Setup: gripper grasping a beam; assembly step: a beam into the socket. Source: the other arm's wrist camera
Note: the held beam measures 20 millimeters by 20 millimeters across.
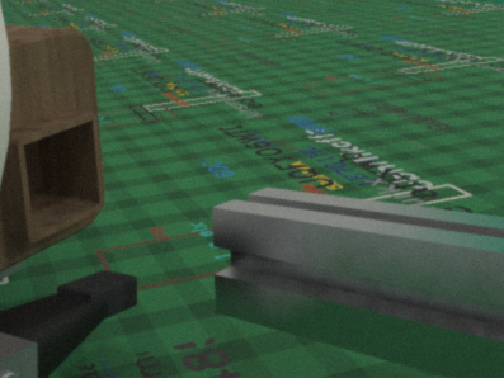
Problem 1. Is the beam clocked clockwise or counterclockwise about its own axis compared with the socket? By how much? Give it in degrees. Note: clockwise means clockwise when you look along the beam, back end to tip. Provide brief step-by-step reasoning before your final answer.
Across its tip, its midline runs from [241, 196] to [244, 296]
Matched to the socket, that would run from [237, 198] to [248, 294]
So it's rolled about 8° clockwise
Answer: 8° clockwise
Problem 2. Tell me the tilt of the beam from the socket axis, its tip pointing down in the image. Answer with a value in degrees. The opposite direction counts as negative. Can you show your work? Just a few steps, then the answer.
Tip at [242, 247]
30 mm back along its center line: [400, 278]
If it were straight, that would be at [398, 293]
The difference has a component of 15.7 px up in the image
At about 6.1 px/mm, that's 15.7 / 6.1 = 2.6 mm
Its back end leans asin(2.6 / 30) = 5° that way, so its tip points down in the image
Answer: 5
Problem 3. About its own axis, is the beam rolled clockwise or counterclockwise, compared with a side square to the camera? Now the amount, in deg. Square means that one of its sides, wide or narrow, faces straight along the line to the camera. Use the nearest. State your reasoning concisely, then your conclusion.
Across its tip, its midline runs from [241, 196] to [244, 296]
Square to the camera, that would run from [250, 196] to [234, 299]
So it's rolled about 20° counterclockwise
Answer: 20° counterclockwise
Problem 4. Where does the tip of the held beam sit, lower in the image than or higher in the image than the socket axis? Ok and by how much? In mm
3.8 mm lower
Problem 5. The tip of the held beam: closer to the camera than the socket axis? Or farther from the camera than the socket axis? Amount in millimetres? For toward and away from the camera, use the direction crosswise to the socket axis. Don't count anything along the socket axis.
14.2 mm farther
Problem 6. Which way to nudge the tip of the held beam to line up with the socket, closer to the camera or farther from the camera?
closer
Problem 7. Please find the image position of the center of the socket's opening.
[64, 176]
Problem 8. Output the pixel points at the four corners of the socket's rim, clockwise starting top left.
[23, 145], [92, 120], [100, 204], [34, 236]
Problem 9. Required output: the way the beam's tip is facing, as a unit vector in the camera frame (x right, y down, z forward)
[-0.73, -0.02, 0.68]
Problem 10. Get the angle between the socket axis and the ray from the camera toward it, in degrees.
45
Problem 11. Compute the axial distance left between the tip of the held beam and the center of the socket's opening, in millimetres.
38.5
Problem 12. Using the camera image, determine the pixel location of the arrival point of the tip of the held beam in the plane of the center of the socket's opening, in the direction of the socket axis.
[100, 204]
